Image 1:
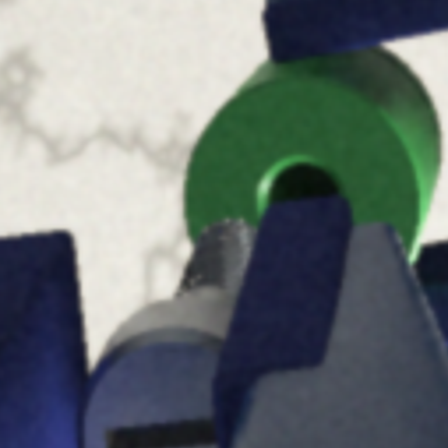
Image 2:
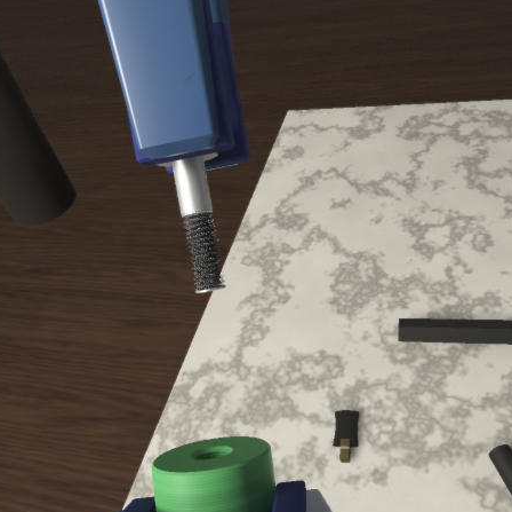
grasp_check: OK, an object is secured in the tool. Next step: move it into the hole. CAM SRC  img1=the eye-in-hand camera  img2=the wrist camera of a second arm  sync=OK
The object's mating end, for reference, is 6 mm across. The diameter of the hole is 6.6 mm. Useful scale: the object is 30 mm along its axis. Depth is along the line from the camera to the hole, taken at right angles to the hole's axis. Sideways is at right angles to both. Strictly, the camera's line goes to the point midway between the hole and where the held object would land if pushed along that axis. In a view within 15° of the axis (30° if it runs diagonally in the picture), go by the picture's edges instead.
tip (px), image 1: (231, 259)
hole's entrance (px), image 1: (302, 202)
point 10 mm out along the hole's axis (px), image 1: (284, 234)
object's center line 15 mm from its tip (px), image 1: (206, 336)
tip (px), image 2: (211, 290)
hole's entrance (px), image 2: (211, 452)
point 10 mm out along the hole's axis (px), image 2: (204, 397)
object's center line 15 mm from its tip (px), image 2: (196, 210)
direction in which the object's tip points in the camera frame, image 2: [0.18, 0.98, 0.03]
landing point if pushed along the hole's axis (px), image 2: (230, 450)
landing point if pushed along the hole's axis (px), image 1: (293, 161)
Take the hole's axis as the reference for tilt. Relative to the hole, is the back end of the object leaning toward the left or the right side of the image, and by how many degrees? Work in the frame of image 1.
Toward the right side, 5 degrees
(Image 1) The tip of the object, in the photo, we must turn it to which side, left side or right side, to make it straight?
right
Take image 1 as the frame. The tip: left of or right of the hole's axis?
left
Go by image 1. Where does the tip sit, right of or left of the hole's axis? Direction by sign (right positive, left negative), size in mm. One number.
-2.5
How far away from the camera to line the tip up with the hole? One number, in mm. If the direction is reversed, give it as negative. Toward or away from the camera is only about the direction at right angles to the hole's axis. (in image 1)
2.6
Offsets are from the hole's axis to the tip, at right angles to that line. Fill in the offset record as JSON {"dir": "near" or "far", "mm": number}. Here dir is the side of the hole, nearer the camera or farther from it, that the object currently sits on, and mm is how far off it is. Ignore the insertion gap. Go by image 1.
{"dir": "near", "mm": 2.6}
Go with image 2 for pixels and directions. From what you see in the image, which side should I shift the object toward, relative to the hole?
The left
